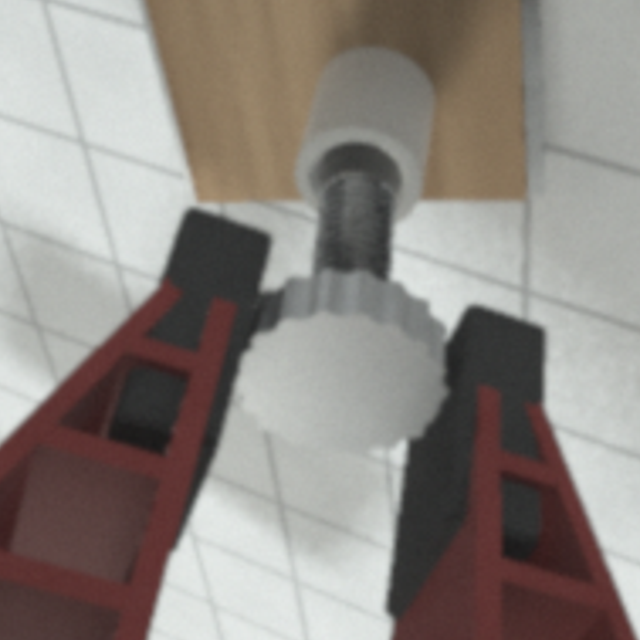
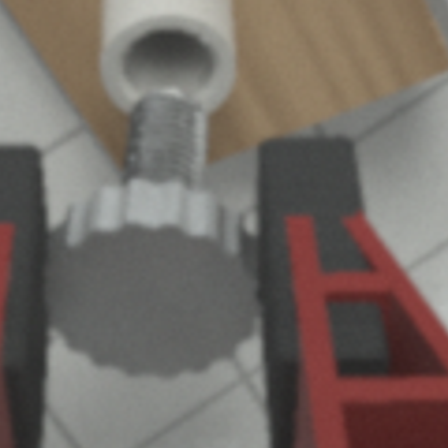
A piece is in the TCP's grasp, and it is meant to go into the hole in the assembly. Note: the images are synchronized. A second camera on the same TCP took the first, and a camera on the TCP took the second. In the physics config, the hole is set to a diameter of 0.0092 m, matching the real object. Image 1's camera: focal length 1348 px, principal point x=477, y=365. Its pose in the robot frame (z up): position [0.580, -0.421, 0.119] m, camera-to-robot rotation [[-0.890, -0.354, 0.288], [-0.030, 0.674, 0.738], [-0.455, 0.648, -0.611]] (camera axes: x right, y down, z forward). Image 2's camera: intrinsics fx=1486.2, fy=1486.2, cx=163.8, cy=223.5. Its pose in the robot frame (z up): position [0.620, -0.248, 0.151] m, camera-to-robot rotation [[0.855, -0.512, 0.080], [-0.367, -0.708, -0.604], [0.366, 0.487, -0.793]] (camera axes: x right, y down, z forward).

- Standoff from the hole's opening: 5.5 mm
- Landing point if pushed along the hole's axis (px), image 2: x=168, y=85
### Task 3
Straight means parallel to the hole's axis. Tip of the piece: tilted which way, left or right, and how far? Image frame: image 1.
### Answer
4° to the left
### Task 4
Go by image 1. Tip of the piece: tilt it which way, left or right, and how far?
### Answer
4° to the right
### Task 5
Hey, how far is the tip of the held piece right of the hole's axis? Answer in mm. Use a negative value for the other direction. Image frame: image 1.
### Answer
0.4
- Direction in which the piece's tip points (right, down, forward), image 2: [0.06, -0.67, 0.74]
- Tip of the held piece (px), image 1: x=358, y=200
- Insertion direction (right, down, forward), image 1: [0.06, -0.71, 0.70]
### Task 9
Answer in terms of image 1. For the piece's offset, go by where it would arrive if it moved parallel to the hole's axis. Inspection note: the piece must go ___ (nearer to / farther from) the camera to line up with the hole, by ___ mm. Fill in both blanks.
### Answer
Farther from, 1.8 mm
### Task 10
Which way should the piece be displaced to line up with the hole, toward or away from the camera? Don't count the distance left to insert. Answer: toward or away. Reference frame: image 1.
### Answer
away
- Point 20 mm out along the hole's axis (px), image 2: x=171, y=203
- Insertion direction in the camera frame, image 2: [-0.01, -0.68, 0.74]
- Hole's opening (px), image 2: x=168, y=71
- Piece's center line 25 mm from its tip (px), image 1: x=341, y=382
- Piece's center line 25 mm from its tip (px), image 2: x=151, y=298
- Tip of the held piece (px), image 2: x=169, y=119
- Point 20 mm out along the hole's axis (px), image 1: x=332, y=308
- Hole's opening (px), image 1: x=358, y=180
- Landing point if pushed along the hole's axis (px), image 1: x=364, y=168
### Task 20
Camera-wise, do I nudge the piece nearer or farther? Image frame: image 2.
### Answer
nearer
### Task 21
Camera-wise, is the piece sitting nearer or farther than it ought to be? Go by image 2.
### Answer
farther
